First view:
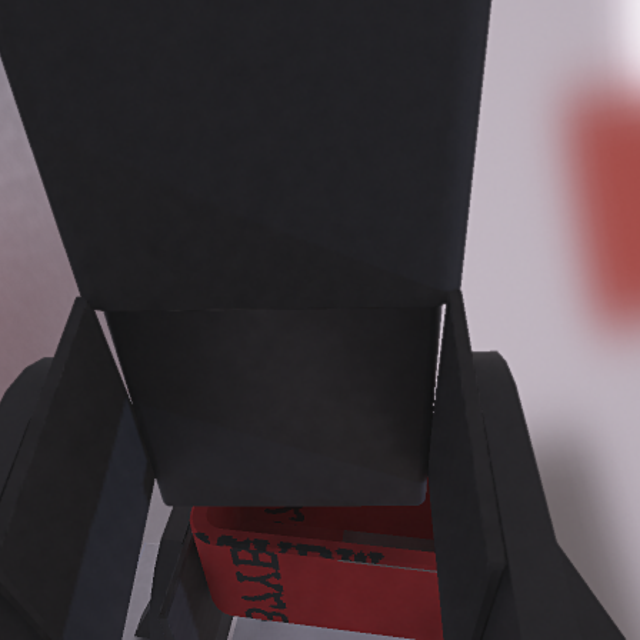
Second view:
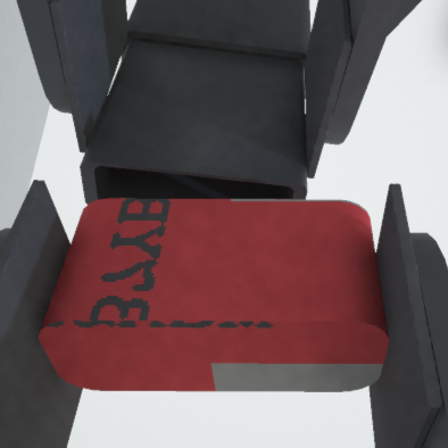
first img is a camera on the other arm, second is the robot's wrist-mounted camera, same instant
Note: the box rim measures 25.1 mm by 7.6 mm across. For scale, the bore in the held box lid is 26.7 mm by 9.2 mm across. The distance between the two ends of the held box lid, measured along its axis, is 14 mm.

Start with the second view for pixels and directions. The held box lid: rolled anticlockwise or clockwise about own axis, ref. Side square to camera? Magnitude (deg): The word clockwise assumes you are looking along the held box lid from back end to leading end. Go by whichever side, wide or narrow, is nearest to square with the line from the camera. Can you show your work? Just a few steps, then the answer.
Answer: Across its leading end, its midline runs from (88, 237) to (367, 238)
Square to the camera, that would run from (85, 226) to (364, 248)
So it's rolled about 7° anticlockwise
=> 7° anticlockwise

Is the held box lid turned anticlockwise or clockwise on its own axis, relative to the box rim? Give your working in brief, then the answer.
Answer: Across its leading end, its midline runs from (88, 237) to (367, 238)
Matched to the box rim, that would run from (85, 224) to (363, 250)
So it's rolled about 8° anticlockwise
=> Anticlockwise

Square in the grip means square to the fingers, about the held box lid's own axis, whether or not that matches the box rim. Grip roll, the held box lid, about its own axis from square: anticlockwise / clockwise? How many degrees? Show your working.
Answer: Across its leading end, its midline runs from (88, 237) to (367, 238)
Square in the fingers, that would run from (88, 237) to (367, 238)
So it's rolled about 0°
=> 0°

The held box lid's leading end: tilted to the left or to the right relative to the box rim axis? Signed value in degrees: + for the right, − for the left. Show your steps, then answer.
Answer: Leading end at (227, 237)
10 mm back along its center line: (220, 318)
If it were straight, that would be at (219, 318)
The difference has a component of 1.3 px to the right
At about 10.5 px/mm, that's 1.3 / 10.5 = 0.1 mm
Its back end leans asin(0.1 / 10) = 1° that way, so its leading end points to the left
=> -1

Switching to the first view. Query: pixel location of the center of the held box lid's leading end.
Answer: (339, 501)

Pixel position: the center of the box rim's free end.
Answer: (294, 473)

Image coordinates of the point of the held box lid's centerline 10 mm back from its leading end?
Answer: (342, 555)

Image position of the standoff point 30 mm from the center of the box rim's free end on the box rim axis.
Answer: (310, 620)

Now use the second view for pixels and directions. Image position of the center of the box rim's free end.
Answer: (194, 196)

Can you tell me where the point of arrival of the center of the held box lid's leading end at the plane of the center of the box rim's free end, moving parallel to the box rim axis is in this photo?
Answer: (231, 202)

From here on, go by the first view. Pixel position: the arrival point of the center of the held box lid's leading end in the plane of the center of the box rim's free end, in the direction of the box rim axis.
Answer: (337, 470)

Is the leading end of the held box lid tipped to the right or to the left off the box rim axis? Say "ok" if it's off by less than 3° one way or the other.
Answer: ok

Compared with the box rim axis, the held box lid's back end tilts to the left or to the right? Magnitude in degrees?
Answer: 1° right

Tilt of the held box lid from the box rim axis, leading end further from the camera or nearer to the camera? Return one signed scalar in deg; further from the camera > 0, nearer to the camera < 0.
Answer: 1
